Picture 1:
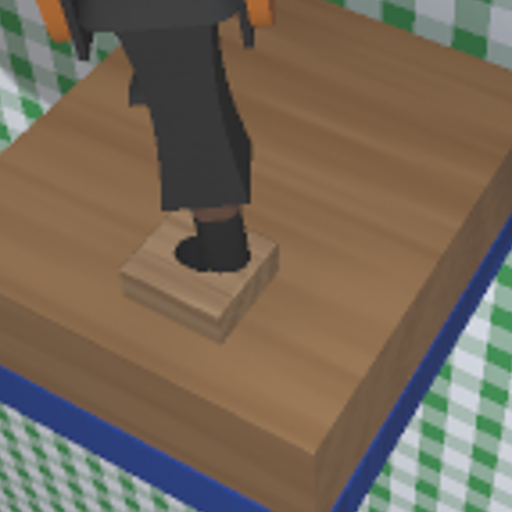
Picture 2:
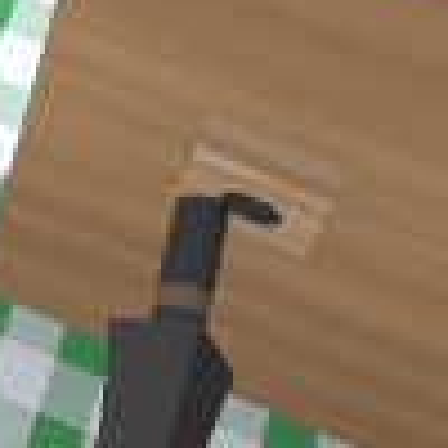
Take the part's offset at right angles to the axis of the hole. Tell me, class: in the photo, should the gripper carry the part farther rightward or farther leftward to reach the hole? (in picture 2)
It should carry it farther rightward.
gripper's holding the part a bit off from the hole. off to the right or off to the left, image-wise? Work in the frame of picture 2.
to the left
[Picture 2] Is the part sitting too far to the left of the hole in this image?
Yes
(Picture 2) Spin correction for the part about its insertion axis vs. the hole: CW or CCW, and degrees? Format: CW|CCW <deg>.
CW 32
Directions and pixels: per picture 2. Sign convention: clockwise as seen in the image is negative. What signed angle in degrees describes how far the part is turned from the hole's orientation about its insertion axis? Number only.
32
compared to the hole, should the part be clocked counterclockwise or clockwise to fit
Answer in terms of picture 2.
clockwise
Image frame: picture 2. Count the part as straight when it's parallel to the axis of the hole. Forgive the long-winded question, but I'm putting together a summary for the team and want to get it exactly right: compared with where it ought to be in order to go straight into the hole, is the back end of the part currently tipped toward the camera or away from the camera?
Toward
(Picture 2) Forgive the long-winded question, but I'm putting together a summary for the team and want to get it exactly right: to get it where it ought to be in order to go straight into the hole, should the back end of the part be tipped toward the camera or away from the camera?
Away
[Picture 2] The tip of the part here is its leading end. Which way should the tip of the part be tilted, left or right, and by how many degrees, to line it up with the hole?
Right, 4 degrees
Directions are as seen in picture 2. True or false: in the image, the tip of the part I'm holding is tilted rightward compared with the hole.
False
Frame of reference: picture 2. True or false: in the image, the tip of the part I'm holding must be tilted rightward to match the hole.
True
